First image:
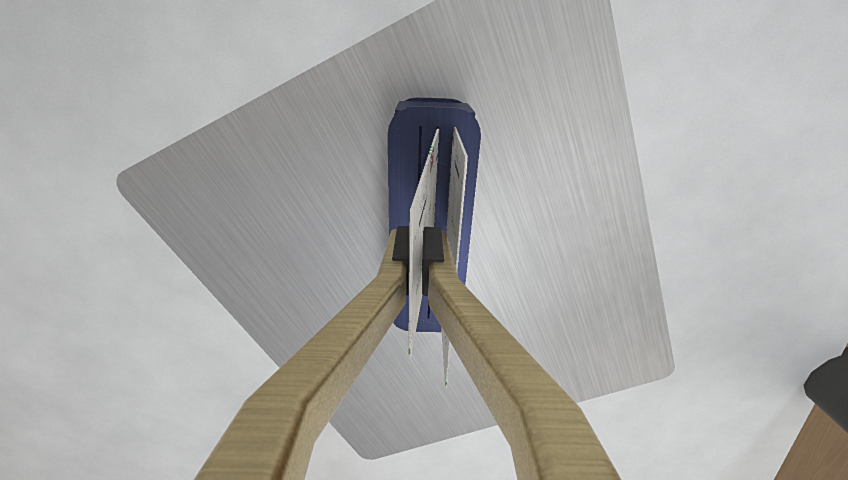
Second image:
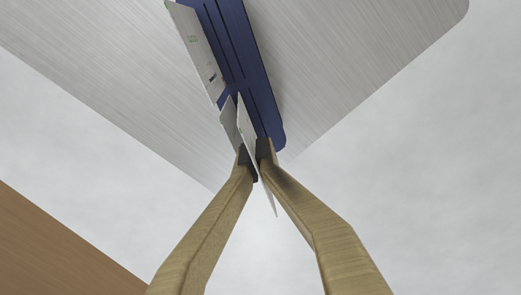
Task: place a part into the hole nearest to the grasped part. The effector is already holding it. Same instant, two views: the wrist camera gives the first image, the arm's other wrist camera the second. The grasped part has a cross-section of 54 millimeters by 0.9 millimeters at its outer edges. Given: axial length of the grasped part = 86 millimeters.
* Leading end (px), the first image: [435, 184]
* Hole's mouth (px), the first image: [435, 182]
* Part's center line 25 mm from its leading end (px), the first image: [430, 205]
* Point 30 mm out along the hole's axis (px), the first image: [437, 204]
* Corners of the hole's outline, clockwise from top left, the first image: [436, 128], [439, 128], [434, 228], [431, 228]
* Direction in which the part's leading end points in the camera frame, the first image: [0.11, -0.51, 0.85]
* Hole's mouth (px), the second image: [251, 121]
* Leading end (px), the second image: [250, 122]
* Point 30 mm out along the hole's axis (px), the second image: [249, 136]
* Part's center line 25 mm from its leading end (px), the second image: [252, 132]
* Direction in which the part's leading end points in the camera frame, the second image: [-0.09, -0.40, 0.91]
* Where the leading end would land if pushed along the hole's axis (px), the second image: [251, 121]
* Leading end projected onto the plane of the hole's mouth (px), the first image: [435, 182]
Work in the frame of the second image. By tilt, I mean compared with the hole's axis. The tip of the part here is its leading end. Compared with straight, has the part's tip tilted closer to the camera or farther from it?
Farther from the camera.
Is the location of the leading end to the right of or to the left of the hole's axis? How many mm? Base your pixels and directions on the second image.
0.1 mm left
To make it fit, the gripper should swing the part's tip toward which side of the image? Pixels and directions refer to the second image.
Right
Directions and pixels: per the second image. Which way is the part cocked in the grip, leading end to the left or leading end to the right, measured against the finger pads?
Left
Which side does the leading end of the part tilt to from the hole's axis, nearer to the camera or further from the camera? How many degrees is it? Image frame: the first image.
2.0 degrees nearer
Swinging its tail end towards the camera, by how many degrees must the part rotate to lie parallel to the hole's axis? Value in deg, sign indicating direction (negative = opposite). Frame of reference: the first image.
2.0
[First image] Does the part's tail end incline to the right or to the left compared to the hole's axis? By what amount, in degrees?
6.6 degrees left
